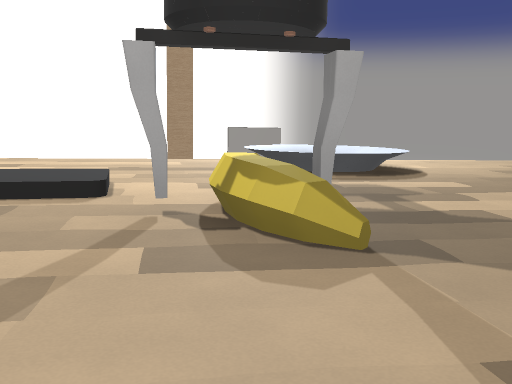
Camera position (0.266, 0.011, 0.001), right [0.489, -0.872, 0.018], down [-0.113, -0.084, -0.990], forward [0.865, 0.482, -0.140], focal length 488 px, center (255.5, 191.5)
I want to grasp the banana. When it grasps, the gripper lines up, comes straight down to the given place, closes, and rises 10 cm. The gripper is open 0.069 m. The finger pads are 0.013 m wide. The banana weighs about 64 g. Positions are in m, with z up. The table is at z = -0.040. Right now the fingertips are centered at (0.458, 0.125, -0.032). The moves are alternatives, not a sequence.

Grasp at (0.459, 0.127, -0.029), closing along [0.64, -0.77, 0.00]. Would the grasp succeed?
Yes

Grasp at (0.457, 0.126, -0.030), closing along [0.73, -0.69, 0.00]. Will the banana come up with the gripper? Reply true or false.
true

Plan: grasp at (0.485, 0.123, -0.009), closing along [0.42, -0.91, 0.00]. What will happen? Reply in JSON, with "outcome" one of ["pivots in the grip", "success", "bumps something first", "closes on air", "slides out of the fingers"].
{"outcome": "closes on air"}

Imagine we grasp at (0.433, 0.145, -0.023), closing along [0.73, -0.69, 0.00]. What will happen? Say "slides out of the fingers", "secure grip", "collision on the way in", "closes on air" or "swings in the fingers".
collision on the way in

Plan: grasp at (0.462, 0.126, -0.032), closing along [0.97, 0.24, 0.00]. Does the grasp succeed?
No

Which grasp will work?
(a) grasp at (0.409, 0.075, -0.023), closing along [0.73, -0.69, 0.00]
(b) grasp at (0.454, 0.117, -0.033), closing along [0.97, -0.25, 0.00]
(b)

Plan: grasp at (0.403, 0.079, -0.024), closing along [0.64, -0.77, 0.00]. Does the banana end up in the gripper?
No
